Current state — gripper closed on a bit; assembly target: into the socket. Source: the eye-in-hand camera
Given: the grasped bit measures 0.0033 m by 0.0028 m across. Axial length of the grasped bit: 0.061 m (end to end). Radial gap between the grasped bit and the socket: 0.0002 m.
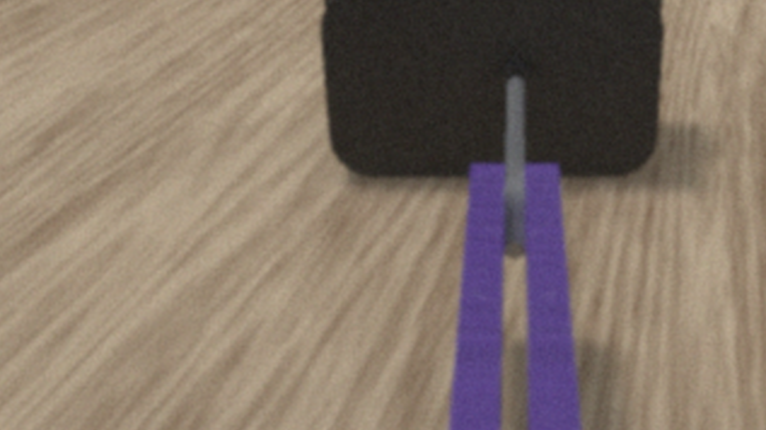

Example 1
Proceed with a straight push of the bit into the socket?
Yes. It's lined up and straight, so slide it straight in.
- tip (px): [515, 83]
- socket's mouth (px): [515, 80]
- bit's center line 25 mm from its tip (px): [515, 139]
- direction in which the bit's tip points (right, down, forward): [0.00, -0.40, 0.92]
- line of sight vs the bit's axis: 22°
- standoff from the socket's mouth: 2.2 mm
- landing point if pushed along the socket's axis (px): [515, 79]
